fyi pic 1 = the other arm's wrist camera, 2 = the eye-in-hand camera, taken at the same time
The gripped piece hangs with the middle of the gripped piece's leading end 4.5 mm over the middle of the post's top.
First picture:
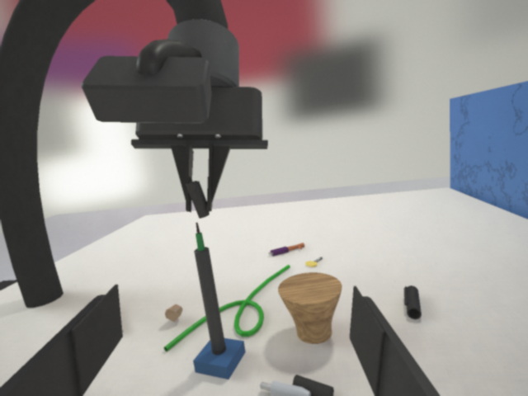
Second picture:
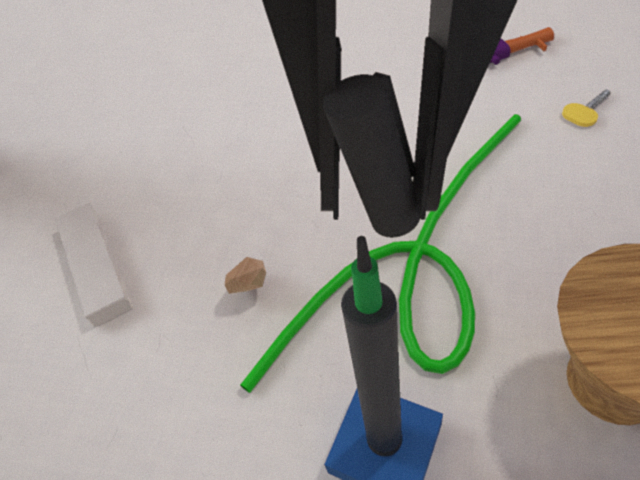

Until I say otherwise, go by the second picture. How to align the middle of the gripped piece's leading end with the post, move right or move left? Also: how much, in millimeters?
7.5 mm left

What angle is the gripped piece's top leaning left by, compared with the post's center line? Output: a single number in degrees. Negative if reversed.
+11

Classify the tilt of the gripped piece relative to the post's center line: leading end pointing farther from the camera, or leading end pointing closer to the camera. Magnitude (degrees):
1 deg farther

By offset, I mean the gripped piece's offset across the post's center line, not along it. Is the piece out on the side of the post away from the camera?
Yes

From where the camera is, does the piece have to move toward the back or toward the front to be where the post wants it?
front
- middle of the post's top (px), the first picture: (196, 222)
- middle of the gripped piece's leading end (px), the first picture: (204, 216)
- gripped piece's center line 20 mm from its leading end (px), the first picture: (196, 195)
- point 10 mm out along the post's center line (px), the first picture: (194, 212)
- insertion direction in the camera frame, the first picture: [0.13, 0.97, 0.20]
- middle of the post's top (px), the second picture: (361, 239)
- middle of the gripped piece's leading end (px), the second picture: (395, 217)
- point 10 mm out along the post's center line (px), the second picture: (357, 208)
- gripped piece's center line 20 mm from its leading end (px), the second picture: (372, 151)
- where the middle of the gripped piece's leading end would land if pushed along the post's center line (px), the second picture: (396, 231)
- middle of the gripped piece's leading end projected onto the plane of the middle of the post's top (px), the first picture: (205, 221)

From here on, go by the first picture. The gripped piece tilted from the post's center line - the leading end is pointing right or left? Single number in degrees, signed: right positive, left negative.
+11

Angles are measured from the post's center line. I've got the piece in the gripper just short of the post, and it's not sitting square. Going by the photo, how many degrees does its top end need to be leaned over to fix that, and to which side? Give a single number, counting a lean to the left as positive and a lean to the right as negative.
-11°
